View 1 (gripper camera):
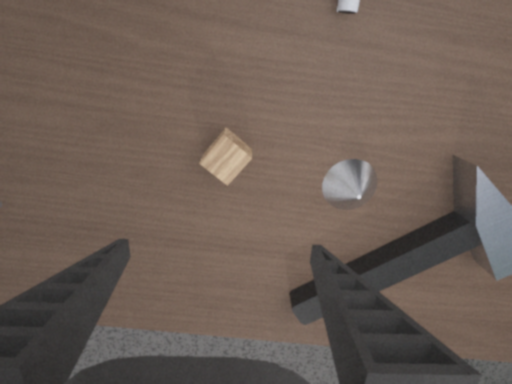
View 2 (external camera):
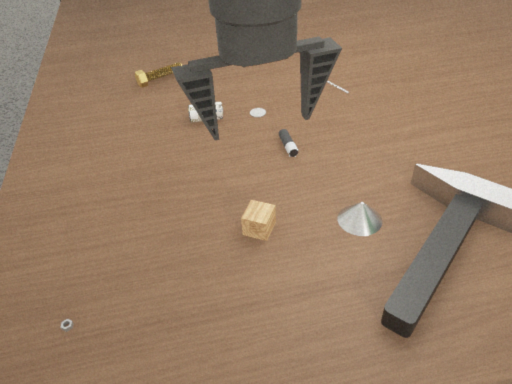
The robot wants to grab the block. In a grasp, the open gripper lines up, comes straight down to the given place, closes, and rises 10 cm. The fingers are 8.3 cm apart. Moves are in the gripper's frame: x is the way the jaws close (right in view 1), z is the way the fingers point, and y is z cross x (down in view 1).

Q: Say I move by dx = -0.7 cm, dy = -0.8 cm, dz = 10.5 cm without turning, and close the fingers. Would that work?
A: No.

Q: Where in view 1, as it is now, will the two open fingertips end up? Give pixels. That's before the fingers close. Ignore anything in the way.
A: (169, 161) and (278, 165)

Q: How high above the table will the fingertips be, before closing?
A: 3.6 cm

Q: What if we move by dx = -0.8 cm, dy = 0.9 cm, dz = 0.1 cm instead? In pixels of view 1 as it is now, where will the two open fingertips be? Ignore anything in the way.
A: (114, 262) and (290, 267)

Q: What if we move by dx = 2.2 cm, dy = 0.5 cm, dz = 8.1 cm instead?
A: (202, 190) and (319, 194)

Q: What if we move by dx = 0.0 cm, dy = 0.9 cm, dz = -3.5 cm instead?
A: (97, 324) and (325, 328)
